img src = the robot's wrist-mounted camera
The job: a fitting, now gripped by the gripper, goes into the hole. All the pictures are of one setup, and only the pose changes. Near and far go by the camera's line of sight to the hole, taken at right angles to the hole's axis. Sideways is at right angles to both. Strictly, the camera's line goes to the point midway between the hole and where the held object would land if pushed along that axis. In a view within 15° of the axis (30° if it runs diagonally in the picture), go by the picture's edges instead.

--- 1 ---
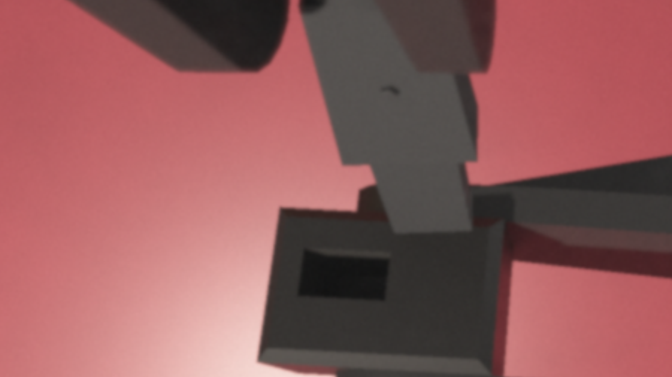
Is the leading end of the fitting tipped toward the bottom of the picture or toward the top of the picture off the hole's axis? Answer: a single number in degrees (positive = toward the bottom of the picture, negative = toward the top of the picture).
14

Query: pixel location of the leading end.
x=434, y=215

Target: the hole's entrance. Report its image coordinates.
x=344, y=274

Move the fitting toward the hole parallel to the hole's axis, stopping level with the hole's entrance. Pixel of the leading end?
x=435, y=217

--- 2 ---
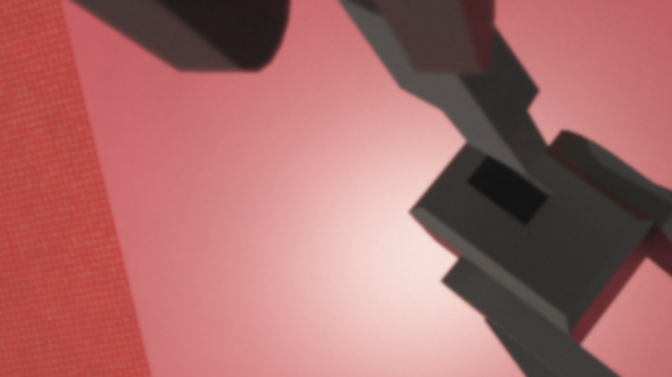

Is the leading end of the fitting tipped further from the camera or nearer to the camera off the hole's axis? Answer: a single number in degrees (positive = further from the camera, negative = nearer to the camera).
-3

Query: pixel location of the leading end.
x=508, y=145

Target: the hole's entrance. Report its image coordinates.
x=508, y=187

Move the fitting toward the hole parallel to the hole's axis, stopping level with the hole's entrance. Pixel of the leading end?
x=519, y=171

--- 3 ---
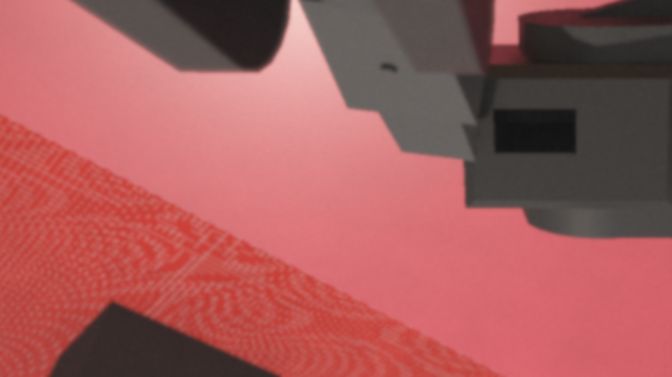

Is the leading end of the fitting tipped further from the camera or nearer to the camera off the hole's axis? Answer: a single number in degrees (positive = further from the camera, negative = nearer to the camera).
30

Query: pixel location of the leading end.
x=441, y=140

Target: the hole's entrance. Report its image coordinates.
x=534, y=131

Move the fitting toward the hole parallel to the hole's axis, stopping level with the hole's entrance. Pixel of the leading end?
x=443, y=137

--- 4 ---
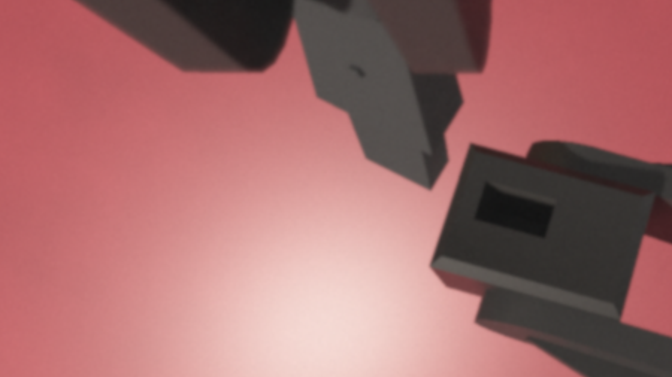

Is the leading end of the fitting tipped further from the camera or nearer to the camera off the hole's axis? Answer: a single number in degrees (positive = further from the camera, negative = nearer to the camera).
-2

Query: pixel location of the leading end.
x=407, y=161

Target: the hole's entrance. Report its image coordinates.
x=515, y=209

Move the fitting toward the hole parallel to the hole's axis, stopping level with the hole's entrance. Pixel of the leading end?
x=428, y=196

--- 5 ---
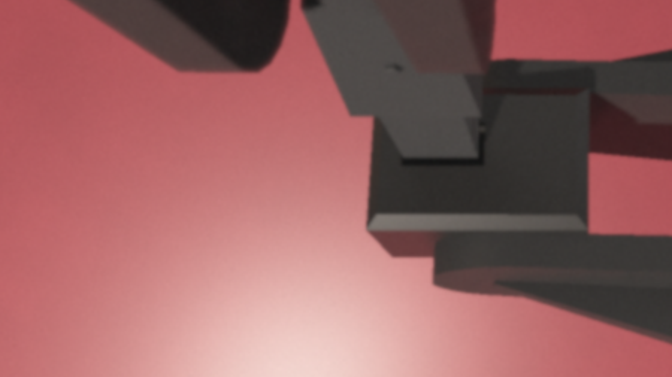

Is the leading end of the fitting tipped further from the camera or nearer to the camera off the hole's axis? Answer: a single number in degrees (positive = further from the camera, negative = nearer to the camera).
0

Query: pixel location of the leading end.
x=441, y=140

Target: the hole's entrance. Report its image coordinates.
x=443, y=144

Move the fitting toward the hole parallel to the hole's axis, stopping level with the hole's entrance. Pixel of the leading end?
x=443, y=144

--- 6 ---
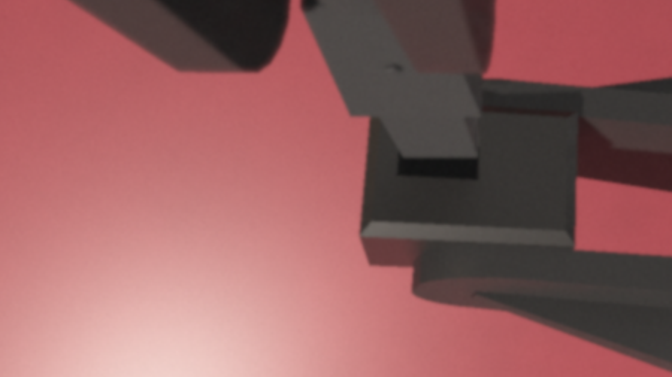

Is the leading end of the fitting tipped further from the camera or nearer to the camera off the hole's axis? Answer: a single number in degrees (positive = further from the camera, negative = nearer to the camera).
1

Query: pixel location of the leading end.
x=441, y=140

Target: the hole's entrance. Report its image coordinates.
x=439, y=156

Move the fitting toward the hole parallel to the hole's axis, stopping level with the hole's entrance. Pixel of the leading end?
x=441, y=156
